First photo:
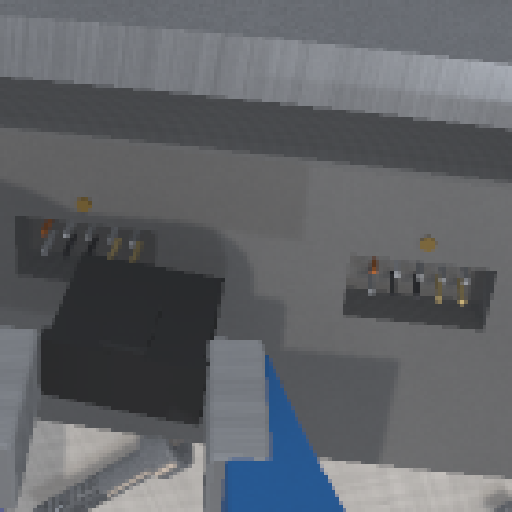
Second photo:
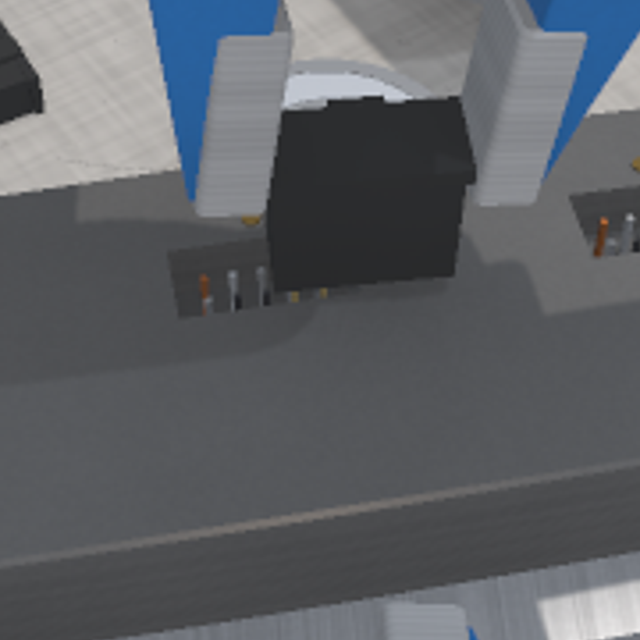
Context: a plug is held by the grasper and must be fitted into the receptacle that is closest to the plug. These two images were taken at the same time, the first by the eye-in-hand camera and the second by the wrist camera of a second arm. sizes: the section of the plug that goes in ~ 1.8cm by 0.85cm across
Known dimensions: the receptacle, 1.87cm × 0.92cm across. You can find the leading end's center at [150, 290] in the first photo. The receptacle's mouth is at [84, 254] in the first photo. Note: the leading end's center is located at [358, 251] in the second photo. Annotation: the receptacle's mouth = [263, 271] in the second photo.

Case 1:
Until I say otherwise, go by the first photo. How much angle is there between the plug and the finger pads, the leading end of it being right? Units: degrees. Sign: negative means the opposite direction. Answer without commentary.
8.9
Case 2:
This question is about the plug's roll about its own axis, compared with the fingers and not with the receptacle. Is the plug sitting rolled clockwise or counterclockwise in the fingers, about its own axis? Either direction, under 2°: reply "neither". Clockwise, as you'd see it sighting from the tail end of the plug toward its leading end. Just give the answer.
clockwise
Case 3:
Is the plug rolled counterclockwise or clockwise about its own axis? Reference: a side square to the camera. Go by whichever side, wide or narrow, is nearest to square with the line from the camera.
counterclockwise
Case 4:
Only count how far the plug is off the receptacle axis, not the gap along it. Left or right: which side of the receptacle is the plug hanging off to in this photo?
right
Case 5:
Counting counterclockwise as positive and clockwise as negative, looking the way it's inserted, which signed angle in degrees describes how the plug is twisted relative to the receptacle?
-4.1°
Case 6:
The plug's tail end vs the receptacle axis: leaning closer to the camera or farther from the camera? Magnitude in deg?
farther, 6.3°
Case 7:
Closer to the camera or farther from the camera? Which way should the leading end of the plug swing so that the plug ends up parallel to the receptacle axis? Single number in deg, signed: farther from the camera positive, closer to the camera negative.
6.3
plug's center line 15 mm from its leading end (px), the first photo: [124, 368]
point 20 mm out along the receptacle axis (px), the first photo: [43, 341]
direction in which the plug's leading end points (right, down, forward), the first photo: [0.20, -0.56, 0.81]
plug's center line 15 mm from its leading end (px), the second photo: [363, 158]
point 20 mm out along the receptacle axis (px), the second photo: [258, 130]
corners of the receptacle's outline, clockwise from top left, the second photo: [166, 251], [343, 225], [362, 291], [178, 319]
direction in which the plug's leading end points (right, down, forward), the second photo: [0.05, 0.51, 0.86]
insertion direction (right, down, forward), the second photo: [0.05, 0.60, 0.80]
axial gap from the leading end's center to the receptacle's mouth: 3.3 mm
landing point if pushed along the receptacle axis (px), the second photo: [358, 273]
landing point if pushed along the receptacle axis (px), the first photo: [155, 276]
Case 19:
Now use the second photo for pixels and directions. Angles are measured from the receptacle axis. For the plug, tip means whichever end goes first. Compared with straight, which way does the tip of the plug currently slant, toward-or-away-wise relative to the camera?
Away from the camera
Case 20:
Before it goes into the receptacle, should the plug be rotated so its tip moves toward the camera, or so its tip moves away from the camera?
It should be rotated so its tip moves toward the camera.
